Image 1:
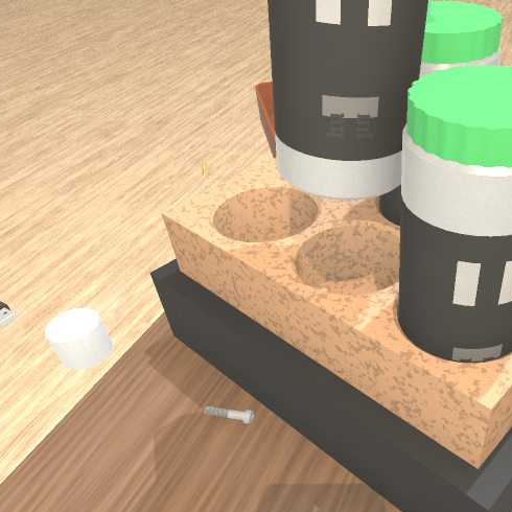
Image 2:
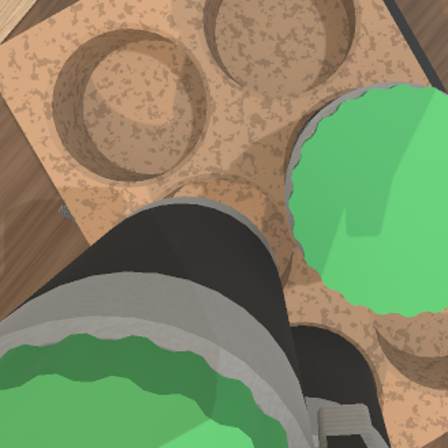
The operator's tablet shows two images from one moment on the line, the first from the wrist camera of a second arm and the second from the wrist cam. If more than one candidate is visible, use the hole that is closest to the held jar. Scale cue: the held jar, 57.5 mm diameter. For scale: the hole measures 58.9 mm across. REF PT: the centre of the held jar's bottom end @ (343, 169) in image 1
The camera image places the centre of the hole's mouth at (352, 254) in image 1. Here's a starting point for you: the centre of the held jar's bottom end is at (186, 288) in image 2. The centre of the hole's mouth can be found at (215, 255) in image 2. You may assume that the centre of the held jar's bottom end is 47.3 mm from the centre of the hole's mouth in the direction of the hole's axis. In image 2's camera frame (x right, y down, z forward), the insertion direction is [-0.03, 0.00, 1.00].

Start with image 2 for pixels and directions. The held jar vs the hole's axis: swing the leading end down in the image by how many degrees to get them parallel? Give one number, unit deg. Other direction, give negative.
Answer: 0

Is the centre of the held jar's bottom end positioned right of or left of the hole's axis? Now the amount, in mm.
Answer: left, 2 mm

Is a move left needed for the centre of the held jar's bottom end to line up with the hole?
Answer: no
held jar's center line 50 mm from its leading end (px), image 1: (346, 48)
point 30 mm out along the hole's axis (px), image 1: (350, 202)
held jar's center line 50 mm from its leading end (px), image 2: (165, 347)
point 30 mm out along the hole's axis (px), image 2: (203, 274)
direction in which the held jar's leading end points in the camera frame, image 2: [-0.11, -0.01, 0.99]
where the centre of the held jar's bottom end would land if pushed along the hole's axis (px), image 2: (208, 255)
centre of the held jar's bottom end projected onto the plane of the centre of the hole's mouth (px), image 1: (348, 255)
